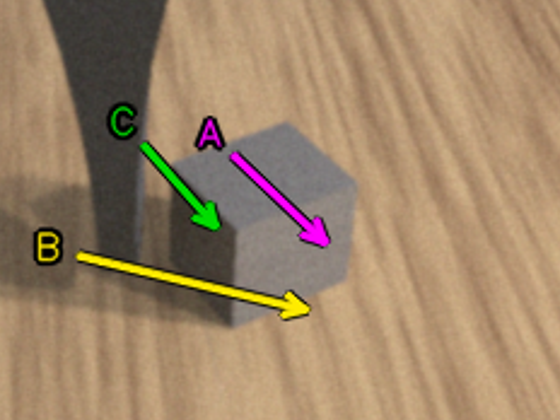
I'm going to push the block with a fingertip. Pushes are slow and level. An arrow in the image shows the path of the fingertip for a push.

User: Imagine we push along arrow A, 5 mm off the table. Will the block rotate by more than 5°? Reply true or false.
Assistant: true
